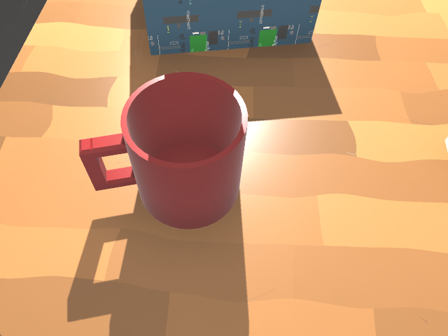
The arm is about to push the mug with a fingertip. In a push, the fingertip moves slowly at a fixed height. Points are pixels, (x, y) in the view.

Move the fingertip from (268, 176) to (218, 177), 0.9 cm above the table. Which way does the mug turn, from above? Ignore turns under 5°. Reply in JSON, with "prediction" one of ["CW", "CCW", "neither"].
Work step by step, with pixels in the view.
In the view, it goes mostly left.
The center of mass is at (178, 159). Projected to the push's height, it's at (180, 177).
The push's line passes through the center of mass.
Pushing left, through the center of mass, slides it with almost no turn.
Answer: {"prediction": "neither"}
